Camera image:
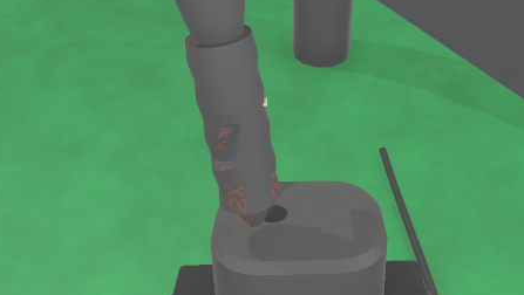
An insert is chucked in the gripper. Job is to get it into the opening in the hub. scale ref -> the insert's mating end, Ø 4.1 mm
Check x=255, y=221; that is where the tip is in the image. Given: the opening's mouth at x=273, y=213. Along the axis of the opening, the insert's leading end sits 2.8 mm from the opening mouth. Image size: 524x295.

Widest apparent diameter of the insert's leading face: 15 px
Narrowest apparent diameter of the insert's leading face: 10 px
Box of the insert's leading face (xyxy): [248, 217, 263, 227]
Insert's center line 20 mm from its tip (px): x=230, y=96
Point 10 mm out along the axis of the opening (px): x=271, y=156
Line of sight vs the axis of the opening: 53°
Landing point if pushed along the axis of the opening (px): x=256, y=238
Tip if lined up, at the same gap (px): x=272, y=197
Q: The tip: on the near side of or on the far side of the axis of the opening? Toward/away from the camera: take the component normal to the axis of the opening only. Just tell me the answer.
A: Near side
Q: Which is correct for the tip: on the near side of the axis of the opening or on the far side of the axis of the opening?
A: Near side
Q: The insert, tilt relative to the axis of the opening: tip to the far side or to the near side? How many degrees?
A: 2° to the far side
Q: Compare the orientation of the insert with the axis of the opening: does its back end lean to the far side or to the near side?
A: Near side
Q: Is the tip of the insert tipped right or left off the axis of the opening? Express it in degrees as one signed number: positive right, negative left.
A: 7
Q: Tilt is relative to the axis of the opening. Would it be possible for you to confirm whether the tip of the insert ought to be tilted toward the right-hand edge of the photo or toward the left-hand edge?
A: It ought to be tilted toward the left-hand edge.
